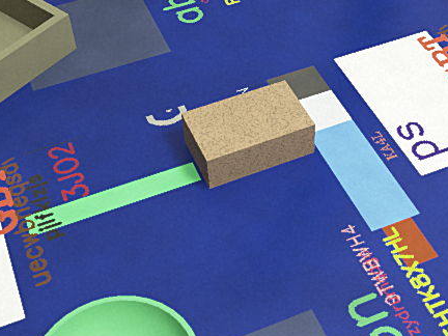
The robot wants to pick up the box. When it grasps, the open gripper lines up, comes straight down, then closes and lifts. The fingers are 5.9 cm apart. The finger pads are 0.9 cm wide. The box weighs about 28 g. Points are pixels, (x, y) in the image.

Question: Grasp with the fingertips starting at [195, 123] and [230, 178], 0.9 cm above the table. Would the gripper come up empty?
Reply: No.
